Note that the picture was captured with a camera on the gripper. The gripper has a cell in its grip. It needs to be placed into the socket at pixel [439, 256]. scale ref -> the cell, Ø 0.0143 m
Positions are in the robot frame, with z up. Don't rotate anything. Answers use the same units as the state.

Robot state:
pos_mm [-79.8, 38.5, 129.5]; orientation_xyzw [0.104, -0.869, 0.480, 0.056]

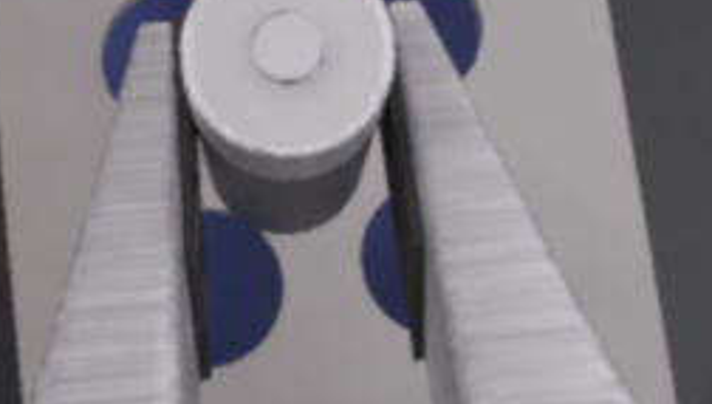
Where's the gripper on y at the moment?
38.5

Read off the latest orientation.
[0.104, -0.869, 0.480, 0.056]

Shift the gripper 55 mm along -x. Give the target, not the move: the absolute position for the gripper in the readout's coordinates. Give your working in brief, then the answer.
Now at [-79.8, 38.5, 129.5]
Move by [-55.0, 0.0, 0.0]
x: -79.8 - 55.0 = -134.8
y: 38.5 + 0.0 = 38.5
z: 129.5 + 0.0 = 129.5
Answer: [-134.8, 38.5, 129.5]
